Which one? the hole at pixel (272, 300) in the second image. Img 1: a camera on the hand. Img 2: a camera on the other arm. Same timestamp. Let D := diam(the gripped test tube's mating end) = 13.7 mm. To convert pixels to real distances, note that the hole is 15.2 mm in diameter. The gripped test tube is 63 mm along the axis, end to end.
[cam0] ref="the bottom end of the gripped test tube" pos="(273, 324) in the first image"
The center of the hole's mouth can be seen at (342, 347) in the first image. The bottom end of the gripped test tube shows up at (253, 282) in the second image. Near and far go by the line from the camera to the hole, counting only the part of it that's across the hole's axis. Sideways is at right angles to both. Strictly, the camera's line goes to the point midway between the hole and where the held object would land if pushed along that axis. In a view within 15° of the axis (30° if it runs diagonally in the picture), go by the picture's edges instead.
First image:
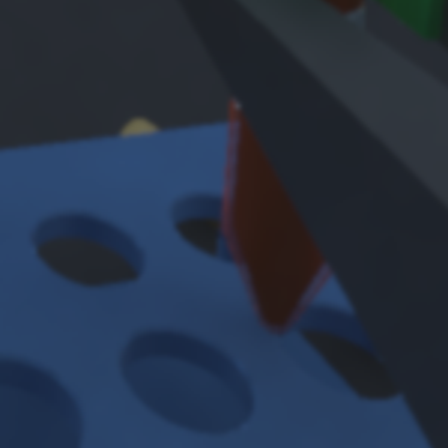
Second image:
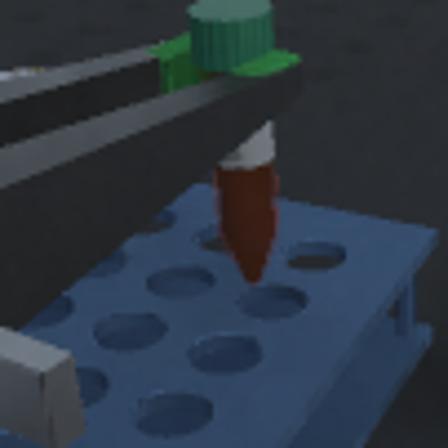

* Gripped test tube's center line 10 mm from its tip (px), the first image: (278, 254)
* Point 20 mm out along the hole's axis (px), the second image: (269, 219)
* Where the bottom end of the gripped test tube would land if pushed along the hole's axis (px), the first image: (272, 328)
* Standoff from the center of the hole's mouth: 0.0006 m
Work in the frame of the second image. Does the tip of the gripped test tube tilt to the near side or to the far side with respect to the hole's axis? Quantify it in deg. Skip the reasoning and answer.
2 degrees to the near side
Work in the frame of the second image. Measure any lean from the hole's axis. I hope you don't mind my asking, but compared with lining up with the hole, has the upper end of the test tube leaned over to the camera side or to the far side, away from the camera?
Far side
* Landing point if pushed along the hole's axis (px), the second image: (253, 285)
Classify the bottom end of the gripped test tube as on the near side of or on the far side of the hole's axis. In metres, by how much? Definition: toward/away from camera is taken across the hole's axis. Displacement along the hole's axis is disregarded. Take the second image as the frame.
0.0070 m to the far side
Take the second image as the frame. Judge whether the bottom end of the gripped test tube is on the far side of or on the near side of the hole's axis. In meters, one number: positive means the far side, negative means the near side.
0.0070
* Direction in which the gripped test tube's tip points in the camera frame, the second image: [0.01, 0.87, 0.50]
